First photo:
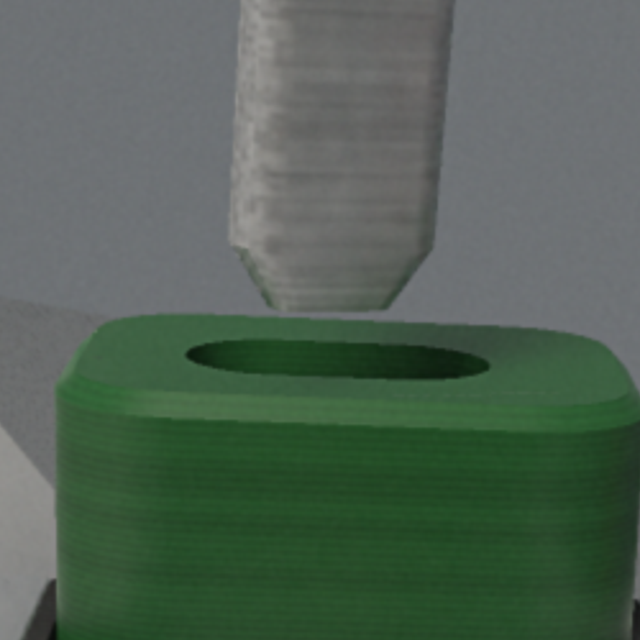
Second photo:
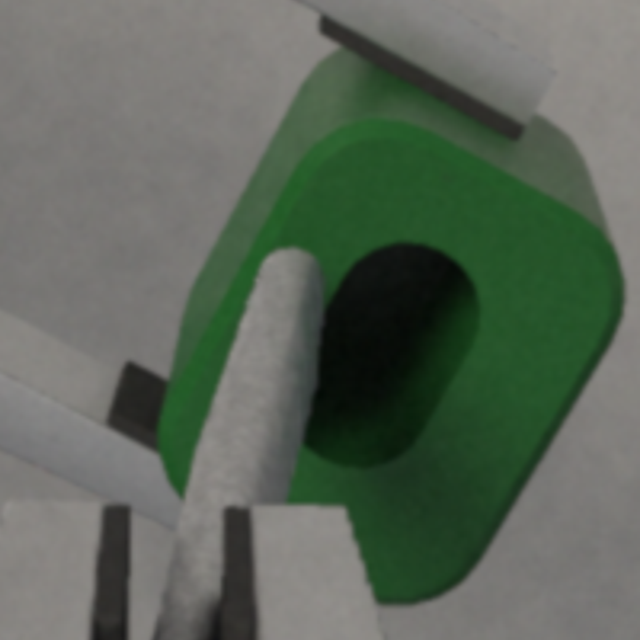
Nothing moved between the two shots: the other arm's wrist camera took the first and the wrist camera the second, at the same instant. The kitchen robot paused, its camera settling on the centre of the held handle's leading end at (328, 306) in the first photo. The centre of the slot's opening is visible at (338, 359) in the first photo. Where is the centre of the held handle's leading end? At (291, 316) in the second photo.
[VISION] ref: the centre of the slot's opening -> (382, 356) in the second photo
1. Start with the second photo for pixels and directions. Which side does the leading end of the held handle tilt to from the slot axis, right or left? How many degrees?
4 deg right

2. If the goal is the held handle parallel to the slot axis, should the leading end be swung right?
No

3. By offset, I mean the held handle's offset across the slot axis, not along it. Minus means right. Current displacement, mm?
7.5 mm

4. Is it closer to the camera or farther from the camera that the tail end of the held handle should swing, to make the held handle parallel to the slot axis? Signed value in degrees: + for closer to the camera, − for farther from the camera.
+1

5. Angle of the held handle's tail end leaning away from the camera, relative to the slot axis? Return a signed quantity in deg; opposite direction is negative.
+1

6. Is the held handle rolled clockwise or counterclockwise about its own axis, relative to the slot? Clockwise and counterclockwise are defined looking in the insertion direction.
Counterclockwise

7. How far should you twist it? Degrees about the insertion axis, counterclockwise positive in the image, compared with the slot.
-24

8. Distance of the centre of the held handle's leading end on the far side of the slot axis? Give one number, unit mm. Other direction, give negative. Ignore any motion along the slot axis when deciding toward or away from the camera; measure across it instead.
-4.7

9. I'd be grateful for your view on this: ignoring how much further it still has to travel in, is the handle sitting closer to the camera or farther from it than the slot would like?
closer

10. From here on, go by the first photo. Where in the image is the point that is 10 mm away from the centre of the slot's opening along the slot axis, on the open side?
(342, 208)

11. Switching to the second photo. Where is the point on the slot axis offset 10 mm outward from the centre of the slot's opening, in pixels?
(383, 391)

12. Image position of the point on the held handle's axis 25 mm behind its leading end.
(263, 410)

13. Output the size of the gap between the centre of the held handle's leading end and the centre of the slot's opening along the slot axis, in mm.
5.1

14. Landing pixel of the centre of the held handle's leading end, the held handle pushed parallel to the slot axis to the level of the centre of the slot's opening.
(293, 300)

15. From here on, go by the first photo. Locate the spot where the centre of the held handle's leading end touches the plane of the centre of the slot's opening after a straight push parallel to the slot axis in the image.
(326, 385)
